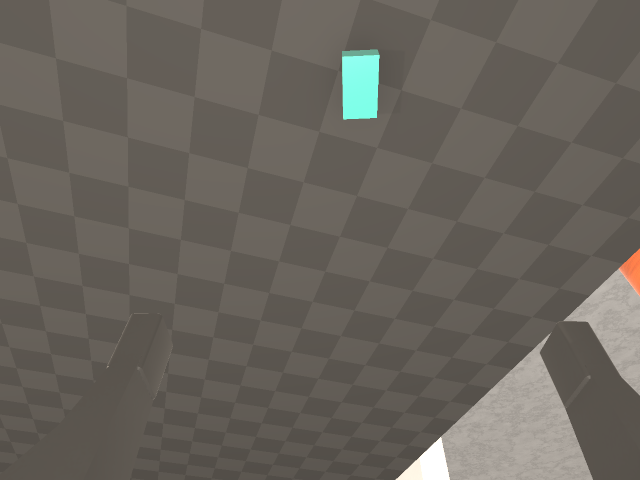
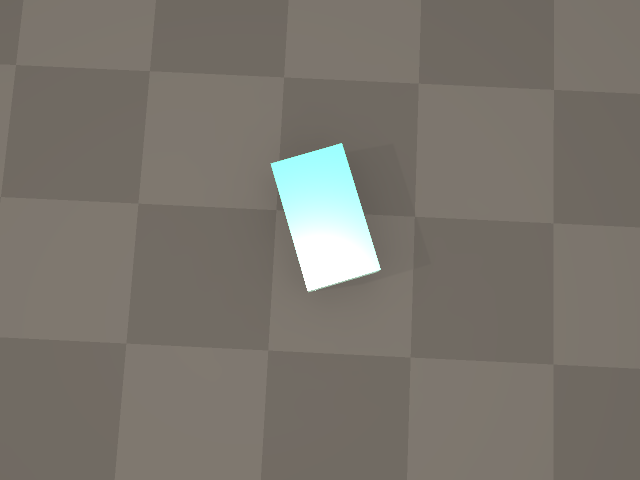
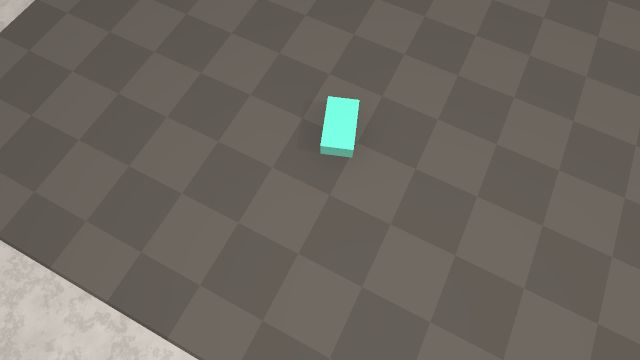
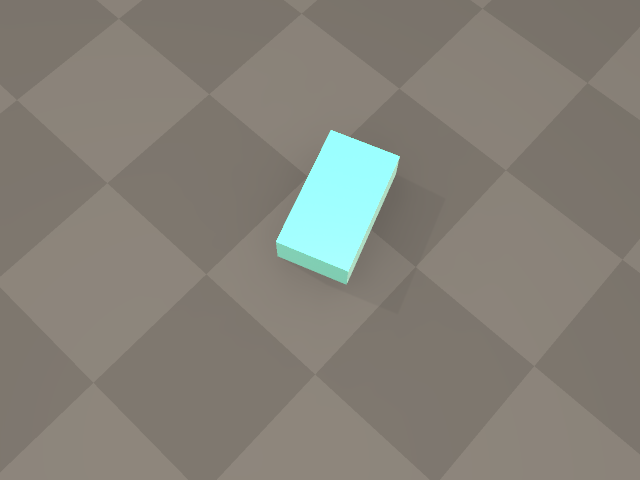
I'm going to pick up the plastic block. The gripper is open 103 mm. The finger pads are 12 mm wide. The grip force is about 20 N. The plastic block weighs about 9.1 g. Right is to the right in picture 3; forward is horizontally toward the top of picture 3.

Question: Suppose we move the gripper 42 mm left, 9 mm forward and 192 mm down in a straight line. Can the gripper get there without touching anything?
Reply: Yes.
